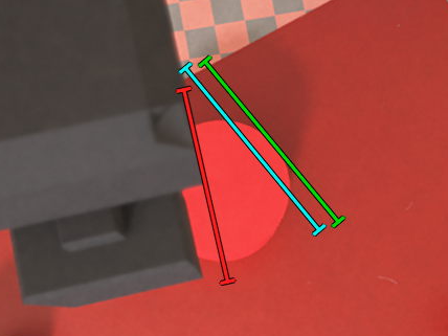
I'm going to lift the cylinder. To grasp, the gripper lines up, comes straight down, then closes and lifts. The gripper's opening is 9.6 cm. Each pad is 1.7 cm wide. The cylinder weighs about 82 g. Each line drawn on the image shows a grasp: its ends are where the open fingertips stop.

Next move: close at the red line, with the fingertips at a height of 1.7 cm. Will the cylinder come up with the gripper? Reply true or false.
true
